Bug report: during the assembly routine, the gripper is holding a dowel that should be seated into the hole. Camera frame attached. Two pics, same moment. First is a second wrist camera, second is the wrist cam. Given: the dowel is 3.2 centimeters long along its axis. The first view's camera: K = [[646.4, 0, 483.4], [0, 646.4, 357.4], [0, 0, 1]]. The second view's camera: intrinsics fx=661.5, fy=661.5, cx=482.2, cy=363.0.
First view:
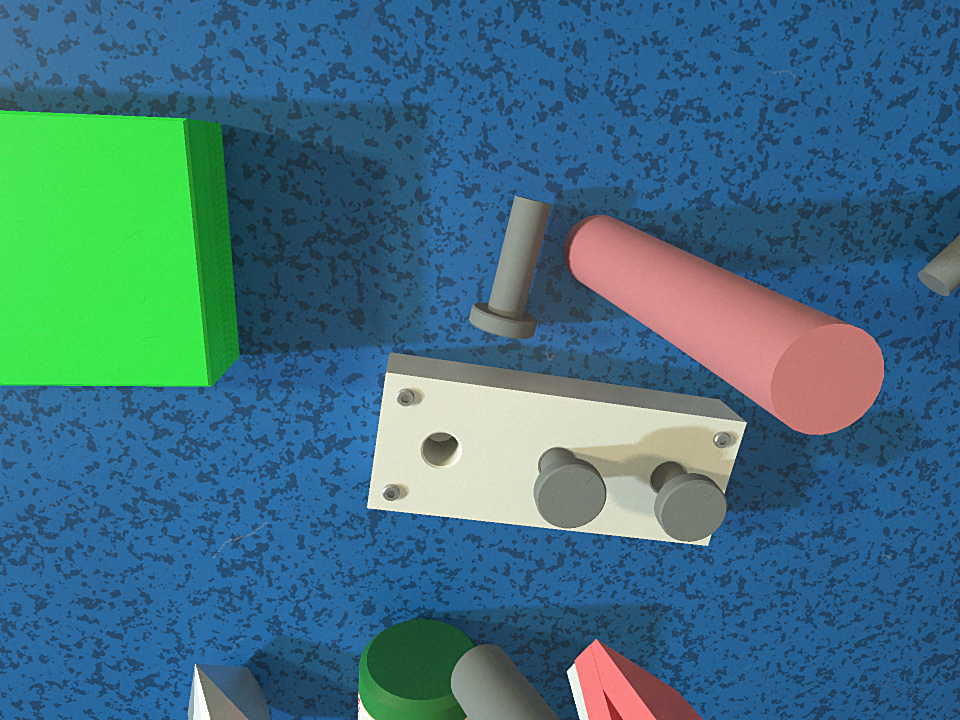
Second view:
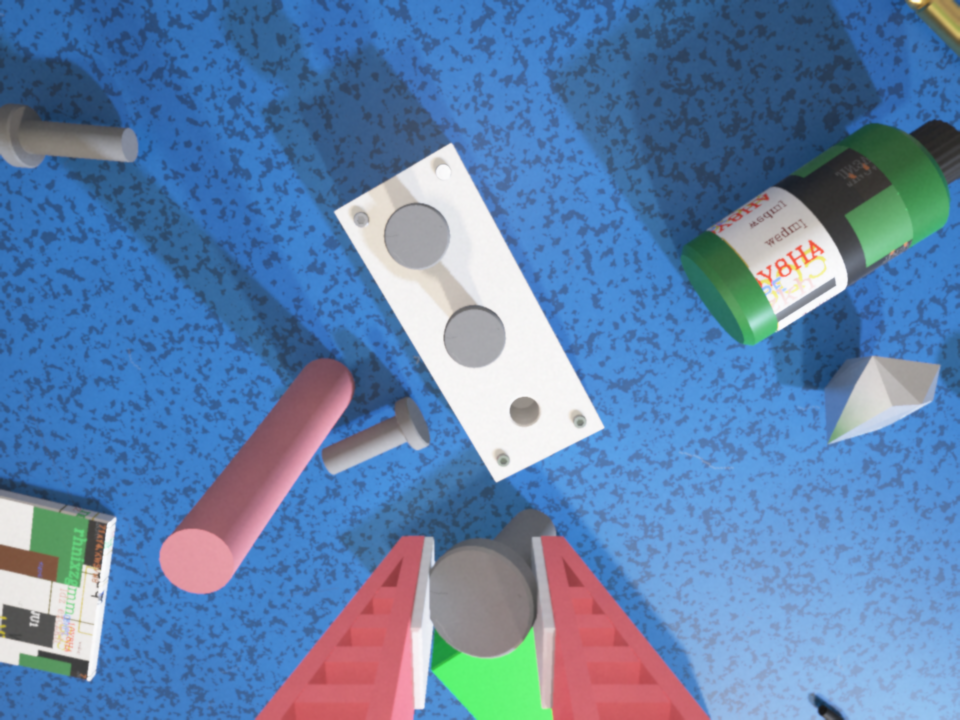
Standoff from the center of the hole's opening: 74.4 mm
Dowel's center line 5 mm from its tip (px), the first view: (495, 695)
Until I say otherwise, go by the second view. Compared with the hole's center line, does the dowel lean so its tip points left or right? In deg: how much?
Right, 17°
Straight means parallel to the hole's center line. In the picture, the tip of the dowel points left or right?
right
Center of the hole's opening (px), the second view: (524, 411)
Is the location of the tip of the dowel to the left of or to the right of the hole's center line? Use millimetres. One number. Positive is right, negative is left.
-2.5
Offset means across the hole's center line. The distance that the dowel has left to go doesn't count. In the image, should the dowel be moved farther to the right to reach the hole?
Yes
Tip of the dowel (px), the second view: (532, 532)
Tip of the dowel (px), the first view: (480, 674)
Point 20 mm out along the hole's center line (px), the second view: (528, 436)
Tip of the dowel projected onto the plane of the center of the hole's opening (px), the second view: (514, 402)
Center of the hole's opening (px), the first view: (441, 450)
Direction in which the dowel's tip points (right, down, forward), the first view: [-0.42, -0.14, 0.90]
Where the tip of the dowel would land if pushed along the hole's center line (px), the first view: (457, 447)
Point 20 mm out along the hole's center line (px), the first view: (443, 489)
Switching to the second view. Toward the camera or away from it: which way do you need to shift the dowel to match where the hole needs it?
Away
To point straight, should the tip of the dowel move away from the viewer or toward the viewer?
toward
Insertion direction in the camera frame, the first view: [-0.08, -0.30, 0.95]
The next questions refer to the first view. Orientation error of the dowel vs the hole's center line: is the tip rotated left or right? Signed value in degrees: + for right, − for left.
-21
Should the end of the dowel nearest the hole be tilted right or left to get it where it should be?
right
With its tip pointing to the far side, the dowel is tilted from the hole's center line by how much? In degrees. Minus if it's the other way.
7
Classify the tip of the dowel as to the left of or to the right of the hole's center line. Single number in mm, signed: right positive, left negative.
4.0
